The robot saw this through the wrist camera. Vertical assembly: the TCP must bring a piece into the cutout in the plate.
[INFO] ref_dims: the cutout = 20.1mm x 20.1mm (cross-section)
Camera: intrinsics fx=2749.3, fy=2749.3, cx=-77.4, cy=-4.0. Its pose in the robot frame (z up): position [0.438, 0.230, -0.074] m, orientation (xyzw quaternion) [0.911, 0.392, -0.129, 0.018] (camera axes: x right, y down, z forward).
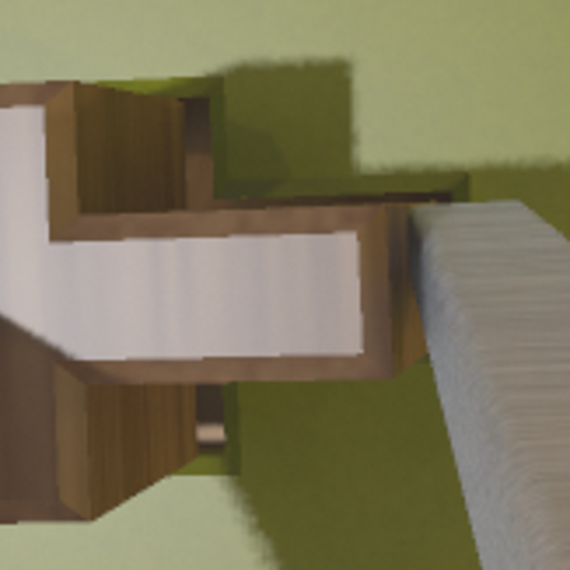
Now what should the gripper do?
It's lined up and straight, so push it straight in.

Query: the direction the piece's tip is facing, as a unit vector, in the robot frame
[0.00, 0.00, -1.00]

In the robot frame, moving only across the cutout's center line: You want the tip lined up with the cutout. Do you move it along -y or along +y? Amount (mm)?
0.0 mm

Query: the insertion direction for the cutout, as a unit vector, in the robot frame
[0.00, 0.00, -1.00]

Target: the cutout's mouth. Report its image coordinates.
(270,273)

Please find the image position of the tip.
(260,275)

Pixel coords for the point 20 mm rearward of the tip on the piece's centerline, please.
(204,288)

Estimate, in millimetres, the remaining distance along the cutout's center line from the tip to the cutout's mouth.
Hard to tell from nearly end-on: probably 1 to 17 mm. A look from the side would help.

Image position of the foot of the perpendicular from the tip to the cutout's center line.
(260,275)

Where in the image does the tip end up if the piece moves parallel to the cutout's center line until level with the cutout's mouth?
(270,273)

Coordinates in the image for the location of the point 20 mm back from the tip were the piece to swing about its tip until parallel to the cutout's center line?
(205,288)
